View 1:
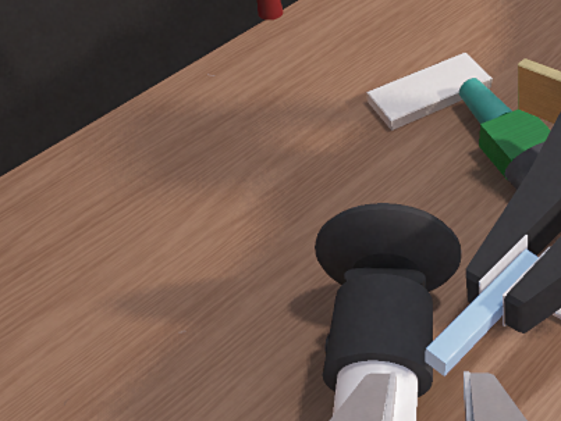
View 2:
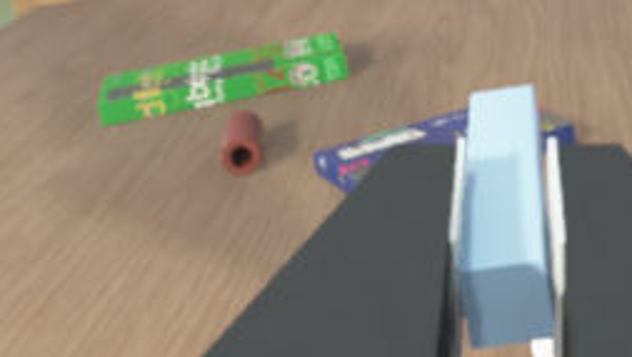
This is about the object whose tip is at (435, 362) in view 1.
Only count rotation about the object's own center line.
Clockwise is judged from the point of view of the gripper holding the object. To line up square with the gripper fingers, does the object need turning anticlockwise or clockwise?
Clockwise
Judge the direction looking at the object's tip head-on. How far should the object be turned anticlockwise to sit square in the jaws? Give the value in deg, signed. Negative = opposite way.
9
